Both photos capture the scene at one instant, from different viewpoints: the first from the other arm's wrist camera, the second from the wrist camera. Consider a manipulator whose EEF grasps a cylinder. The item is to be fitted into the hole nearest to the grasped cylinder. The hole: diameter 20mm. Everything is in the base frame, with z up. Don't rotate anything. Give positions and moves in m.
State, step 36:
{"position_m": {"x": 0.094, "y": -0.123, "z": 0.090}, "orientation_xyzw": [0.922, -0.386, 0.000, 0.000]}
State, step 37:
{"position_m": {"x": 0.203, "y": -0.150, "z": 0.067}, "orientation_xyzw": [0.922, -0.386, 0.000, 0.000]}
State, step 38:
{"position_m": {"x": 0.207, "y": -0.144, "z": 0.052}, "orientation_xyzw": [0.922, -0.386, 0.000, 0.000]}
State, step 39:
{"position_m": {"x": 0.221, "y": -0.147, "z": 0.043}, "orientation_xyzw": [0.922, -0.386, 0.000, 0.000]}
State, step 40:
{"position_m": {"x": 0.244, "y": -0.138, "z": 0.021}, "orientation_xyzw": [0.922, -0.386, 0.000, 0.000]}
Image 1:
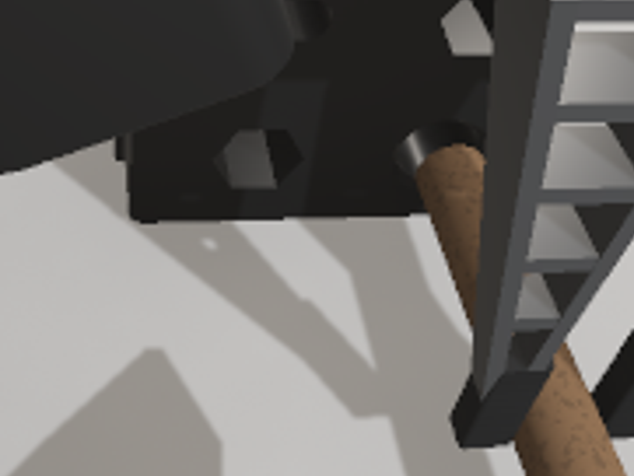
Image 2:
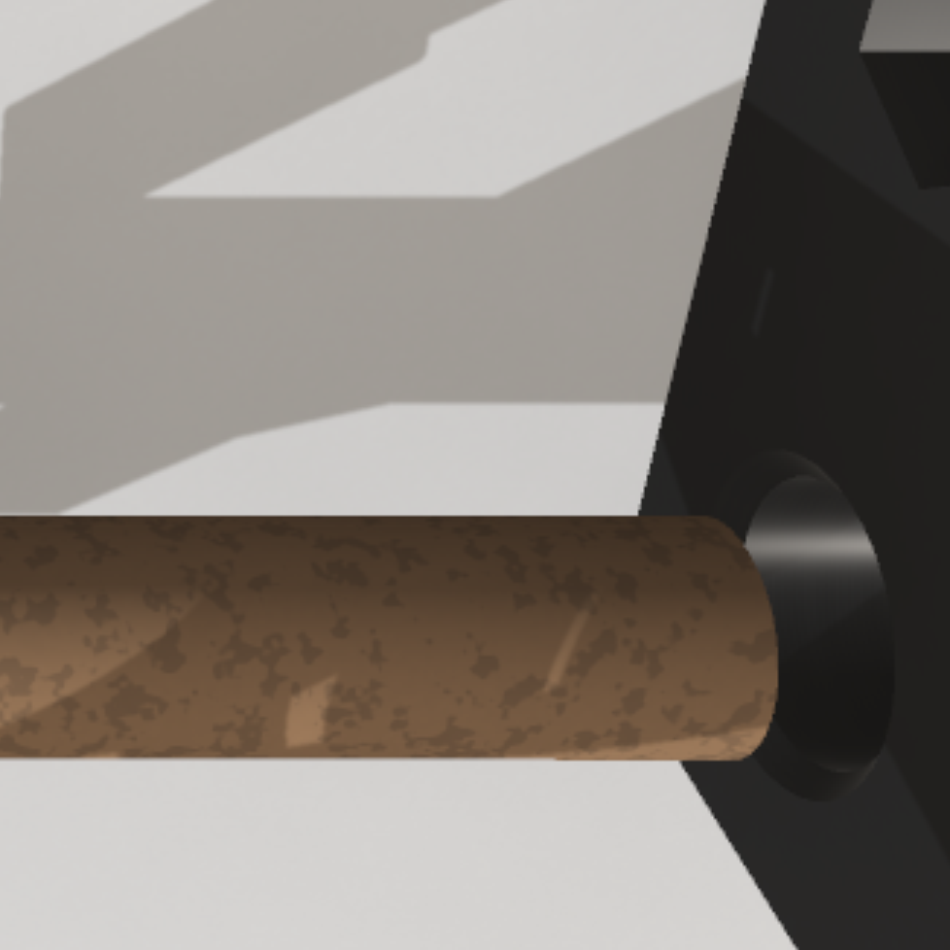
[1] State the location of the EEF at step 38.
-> {"x": 0.207, "y": -0.144, "z": 0.052}

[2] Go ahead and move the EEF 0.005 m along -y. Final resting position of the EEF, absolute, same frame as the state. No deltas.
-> {"x": 0.244, "y": -0.143, "z": 0.021}

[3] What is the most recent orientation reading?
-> [0.922, -0.386, 0.000, 0.000]
